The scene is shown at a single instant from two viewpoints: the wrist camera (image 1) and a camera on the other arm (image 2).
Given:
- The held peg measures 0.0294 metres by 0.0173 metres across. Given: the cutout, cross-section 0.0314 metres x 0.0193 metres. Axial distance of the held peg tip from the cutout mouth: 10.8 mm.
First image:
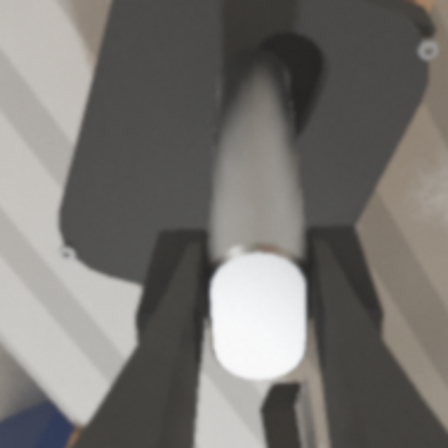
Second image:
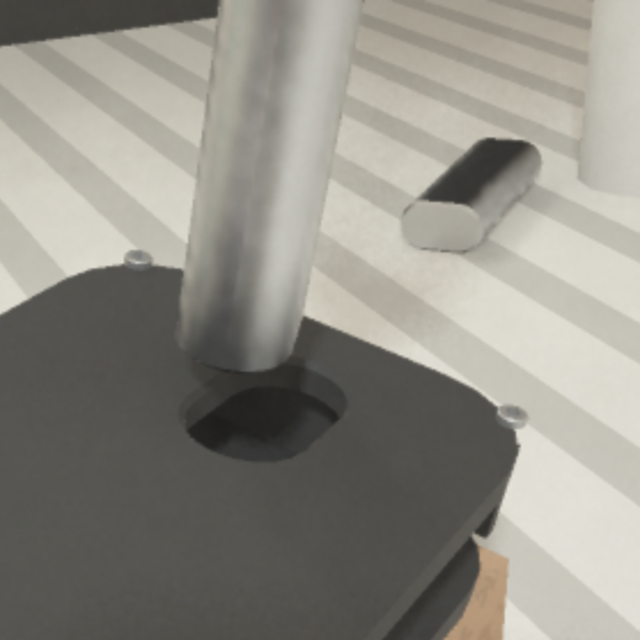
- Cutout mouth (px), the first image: [278, 91]
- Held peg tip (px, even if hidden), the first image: [254, 103]
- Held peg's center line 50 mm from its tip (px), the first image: [256, 213]
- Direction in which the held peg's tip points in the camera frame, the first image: [-0.01, -0.61, 0.79]
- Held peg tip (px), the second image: [239, 328]
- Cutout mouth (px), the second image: [268, 405]
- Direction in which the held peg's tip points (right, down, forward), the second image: [-0.13, 0.78, 0.61]
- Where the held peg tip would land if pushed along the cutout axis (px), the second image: [229, 389]
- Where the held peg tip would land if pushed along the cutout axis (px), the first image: [253, 85]
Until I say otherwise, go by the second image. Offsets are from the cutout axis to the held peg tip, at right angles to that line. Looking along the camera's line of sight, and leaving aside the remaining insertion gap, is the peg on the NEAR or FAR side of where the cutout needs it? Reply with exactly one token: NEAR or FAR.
FAR
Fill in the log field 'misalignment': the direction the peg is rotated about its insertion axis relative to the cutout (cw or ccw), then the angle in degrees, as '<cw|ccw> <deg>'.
ccw 21
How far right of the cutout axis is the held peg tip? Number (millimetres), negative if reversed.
-6.3
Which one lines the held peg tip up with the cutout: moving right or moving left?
Right
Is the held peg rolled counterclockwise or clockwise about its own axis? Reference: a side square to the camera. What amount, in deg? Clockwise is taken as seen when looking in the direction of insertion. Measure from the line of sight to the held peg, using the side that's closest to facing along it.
Clockwise, 6 deg
